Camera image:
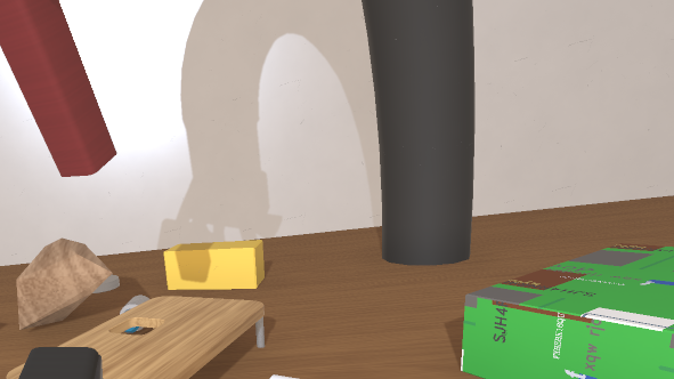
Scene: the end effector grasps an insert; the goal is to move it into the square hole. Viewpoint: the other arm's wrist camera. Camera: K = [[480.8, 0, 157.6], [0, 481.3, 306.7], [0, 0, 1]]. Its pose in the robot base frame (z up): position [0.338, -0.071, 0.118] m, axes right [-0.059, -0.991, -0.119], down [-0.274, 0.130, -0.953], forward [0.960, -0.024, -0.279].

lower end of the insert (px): (89, 164)
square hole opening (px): (137, 325)
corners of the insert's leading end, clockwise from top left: (58, 177), (84, 154), (119, 151), (93, 175)
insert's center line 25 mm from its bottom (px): (68, 116)
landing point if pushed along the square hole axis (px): (115, 337)
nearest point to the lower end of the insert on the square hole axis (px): (114, 161)
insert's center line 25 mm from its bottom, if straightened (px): (81, 112)

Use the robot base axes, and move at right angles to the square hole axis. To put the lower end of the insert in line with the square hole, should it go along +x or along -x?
+x

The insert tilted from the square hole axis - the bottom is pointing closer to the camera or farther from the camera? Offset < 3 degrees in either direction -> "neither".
farther

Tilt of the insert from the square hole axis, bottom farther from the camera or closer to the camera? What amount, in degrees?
20 degrees farther

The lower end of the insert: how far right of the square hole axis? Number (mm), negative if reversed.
-13.4

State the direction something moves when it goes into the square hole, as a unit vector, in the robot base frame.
[0.00, 0.00, -1.00]

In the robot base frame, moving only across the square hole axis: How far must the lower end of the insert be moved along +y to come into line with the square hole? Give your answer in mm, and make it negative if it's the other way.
-12.7

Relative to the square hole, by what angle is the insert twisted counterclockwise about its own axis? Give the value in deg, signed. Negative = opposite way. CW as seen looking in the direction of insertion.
-1

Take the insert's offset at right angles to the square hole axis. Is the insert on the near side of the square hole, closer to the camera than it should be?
Yes

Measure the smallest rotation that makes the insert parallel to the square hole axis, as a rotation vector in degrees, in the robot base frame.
[13, 21, 0]

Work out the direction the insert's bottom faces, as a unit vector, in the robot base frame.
[0.35, -0.22, -0.91]
